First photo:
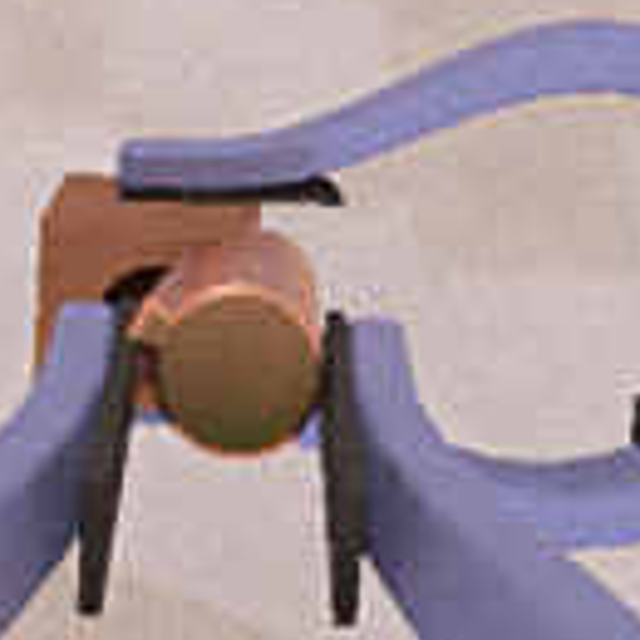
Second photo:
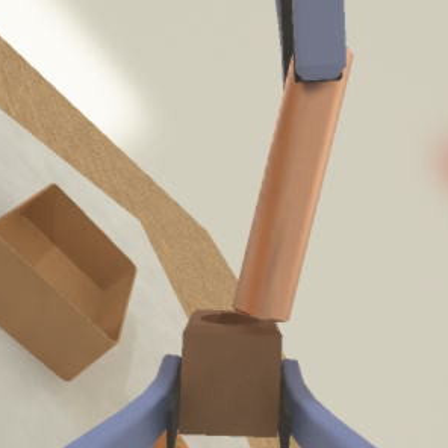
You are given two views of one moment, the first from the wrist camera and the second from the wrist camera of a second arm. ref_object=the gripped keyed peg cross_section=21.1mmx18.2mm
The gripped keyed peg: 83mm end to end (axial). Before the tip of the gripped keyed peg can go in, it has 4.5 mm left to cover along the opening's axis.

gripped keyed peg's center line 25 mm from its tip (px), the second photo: (279, 236)
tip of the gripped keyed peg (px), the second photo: (260, 315)
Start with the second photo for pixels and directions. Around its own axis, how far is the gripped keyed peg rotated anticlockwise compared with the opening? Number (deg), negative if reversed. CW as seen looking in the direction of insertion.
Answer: -24
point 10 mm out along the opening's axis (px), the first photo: (152, 348)
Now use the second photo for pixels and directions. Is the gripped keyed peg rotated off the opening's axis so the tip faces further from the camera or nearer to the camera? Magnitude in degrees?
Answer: 2° nearer
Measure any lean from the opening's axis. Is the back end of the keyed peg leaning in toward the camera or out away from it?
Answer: away
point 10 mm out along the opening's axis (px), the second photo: (231, 290)
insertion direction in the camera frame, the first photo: [-0.02, -0.12, 0.99]
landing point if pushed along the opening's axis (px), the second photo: (259, 329)
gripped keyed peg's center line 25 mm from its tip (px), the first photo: (254, 305)
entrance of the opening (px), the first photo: (157, 327)
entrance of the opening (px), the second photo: (230, 319)
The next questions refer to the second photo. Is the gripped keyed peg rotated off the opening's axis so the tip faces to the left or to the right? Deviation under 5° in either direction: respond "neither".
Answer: left
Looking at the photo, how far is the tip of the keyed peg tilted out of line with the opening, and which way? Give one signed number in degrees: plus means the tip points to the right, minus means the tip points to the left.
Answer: -11°
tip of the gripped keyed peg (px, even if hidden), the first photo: (258, 286)
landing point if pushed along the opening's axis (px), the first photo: (258, 278)
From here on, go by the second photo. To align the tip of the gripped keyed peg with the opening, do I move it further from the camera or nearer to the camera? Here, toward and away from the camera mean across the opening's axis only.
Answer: further
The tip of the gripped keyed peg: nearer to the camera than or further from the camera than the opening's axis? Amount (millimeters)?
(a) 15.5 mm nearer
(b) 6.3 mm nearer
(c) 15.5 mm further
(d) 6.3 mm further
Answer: a
